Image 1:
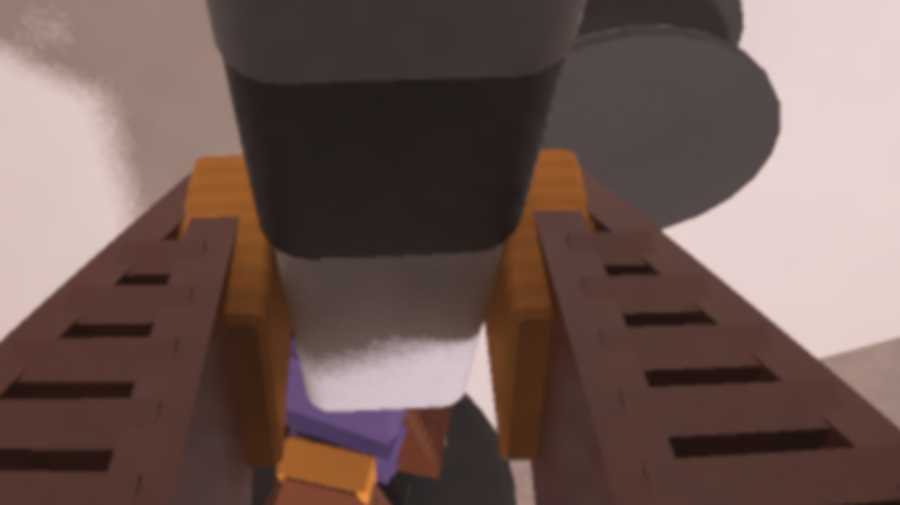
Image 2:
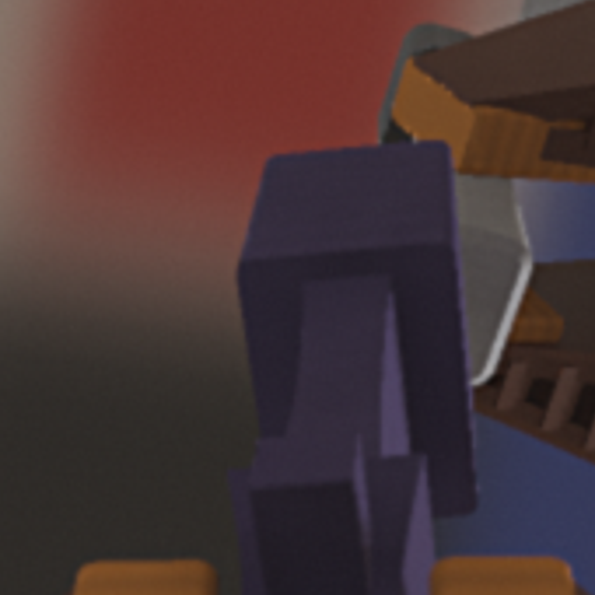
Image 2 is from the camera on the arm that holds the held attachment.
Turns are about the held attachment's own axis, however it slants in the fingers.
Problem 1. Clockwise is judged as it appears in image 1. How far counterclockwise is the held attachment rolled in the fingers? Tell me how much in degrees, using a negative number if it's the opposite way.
-6.7
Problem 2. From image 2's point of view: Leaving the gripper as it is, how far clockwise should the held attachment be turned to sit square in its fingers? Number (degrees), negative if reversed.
+6.7
